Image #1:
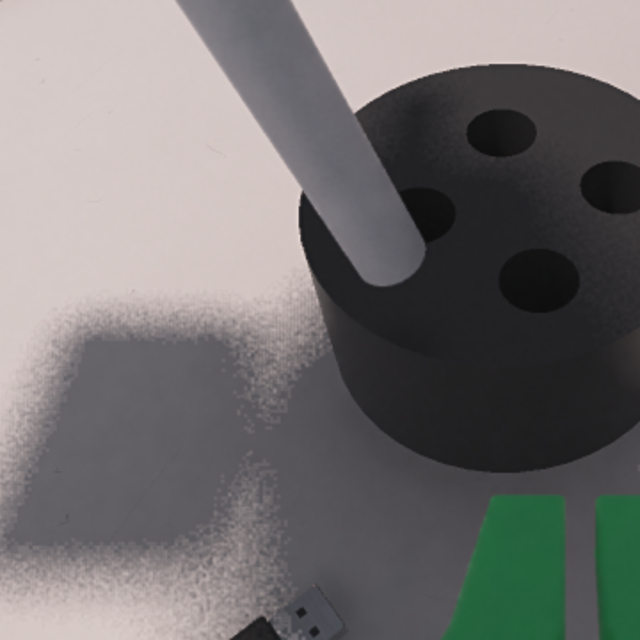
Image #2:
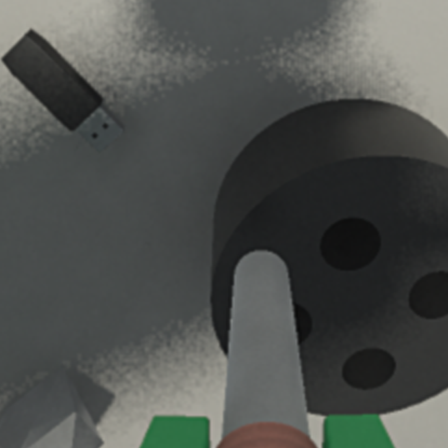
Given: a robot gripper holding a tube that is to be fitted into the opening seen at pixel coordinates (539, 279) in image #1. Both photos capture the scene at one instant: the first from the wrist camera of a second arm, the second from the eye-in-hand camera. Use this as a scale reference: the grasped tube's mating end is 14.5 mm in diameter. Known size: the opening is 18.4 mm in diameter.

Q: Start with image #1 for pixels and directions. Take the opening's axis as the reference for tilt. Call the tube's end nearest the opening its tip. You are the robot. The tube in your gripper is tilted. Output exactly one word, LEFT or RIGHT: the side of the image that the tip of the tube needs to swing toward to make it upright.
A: LEFT
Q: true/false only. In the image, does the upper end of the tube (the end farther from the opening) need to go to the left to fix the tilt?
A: false
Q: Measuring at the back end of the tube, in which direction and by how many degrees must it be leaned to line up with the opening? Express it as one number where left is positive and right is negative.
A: -14°
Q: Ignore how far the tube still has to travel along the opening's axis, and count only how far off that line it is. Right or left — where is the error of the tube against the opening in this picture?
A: Left
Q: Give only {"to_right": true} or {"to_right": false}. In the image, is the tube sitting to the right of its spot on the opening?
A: {"to_right": false}
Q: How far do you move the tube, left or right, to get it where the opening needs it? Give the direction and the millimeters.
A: 31 mm right
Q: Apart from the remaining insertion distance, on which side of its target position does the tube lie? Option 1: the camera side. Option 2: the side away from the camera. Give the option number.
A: 1
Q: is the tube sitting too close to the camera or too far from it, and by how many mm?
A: too close to the camera, 4 mm
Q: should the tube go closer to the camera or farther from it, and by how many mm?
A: farther from the camera, 4 mm
